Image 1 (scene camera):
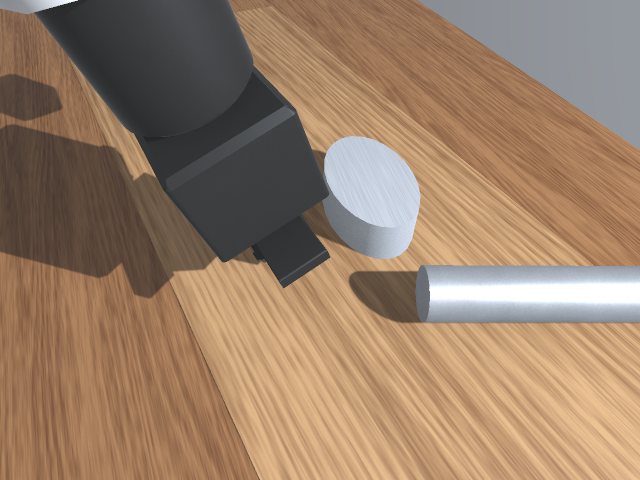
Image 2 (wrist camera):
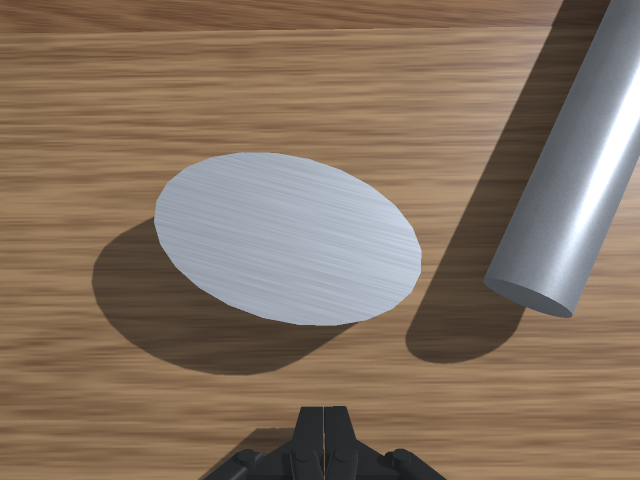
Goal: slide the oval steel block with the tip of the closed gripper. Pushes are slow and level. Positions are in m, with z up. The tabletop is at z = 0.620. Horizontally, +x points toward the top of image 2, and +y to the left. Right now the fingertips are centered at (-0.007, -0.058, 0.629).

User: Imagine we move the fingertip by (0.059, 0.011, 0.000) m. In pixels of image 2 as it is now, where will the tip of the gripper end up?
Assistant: (293, 259)

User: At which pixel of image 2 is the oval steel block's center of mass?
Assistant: (289, 241)

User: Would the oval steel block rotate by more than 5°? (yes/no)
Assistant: no
